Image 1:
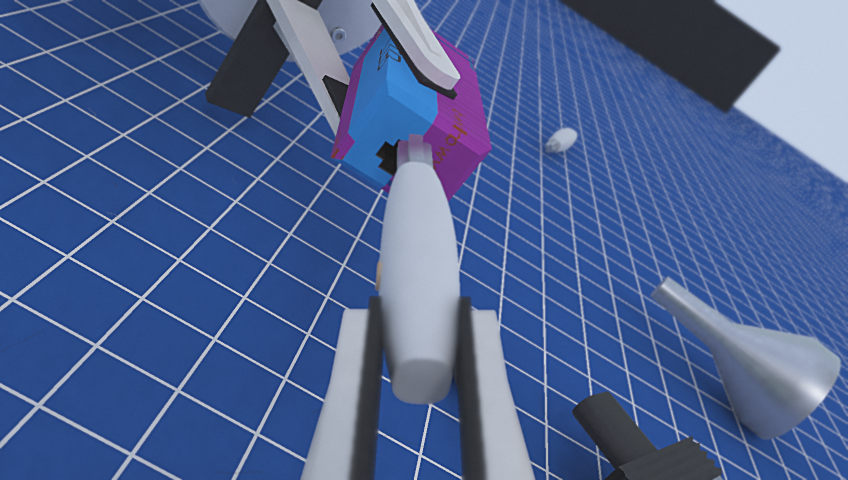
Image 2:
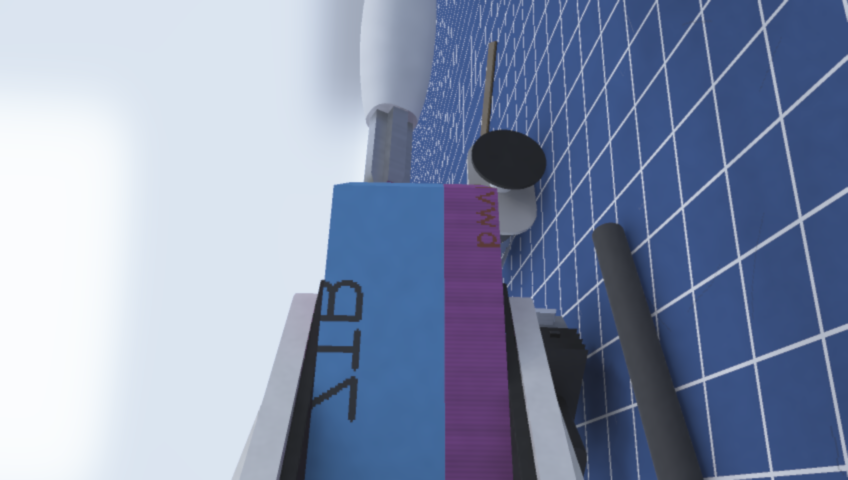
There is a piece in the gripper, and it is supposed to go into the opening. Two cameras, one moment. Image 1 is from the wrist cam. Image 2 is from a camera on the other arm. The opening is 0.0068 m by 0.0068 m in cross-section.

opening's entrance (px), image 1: (395, 157)
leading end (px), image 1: (413, 146)
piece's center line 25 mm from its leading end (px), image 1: (416, 219)
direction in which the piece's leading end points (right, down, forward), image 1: [-0.03, -0.57, 0.82]
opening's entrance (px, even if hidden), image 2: (428, 219)
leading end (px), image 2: (386, 191)
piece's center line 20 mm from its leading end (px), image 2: (394, 89)
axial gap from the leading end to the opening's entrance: 4.6 mm
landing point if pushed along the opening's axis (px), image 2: (384, 219)
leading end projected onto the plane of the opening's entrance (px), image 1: (414, 135)
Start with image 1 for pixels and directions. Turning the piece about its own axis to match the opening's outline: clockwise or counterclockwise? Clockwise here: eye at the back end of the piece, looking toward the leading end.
clockwise
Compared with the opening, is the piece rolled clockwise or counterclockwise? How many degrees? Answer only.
28° counterclockwise
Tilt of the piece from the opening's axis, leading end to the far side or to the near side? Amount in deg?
2° to the near side
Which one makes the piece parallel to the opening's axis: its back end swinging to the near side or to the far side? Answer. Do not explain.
near side
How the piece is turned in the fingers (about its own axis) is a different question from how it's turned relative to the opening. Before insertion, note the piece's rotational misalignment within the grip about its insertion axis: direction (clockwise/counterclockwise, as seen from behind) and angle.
Clockwise, 7°
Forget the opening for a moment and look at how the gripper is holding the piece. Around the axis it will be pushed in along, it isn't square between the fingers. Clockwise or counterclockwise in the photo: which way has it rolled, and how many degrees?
clockwise, 7 degrees
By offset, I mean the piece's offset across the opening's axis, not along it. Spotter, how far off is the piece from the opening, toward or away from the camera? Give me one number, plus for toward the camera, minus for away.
+4.8 mm
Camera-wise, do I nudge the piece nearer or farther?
farther
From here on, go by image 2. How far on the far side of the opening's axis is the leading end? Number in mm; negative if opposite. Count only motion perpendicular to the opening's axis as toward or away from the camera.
0.3
